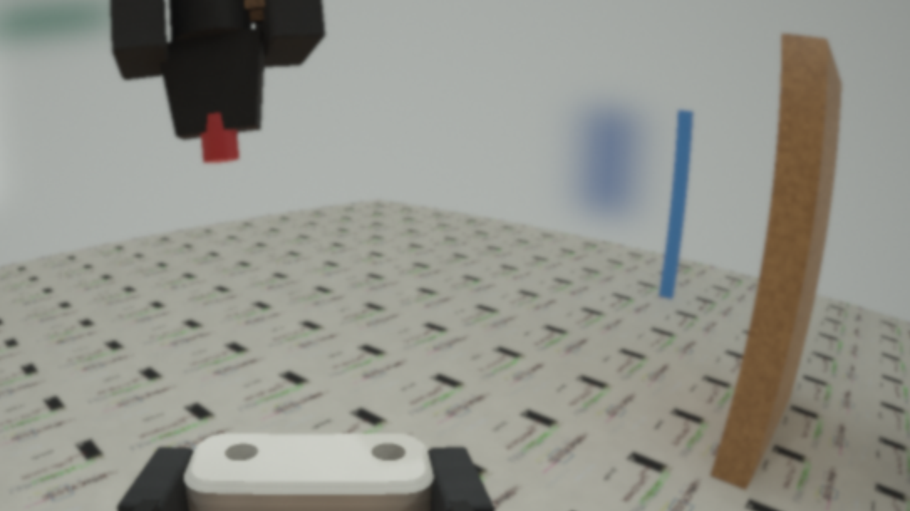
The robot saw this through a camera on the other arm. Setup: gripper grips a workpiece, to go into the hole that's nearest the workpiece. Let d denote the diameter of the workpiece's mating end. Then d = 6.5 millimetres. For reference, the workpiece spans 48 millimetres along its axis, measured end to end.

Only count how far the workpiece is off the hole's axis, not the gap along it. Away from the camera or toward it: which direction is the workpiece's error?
Toward the camera.
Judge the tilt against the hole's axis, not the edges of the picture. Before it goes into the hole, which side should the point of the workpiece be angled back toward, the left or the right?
It should be angled back toward the left.
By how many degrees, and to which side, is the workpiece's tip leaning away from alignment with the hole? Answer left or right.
3.0 degrees, right
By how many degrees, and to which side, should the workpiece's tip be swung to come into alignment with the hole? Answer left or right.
3.0 degrees, left
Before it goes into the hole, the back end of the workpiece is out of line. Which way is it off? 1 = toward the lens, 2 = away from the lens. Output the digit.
2
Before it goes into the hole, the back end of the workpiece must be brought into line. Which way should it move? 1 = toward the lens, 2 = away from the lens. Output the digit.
1
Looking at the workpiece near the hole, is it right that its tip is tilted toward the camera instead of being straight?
Yes
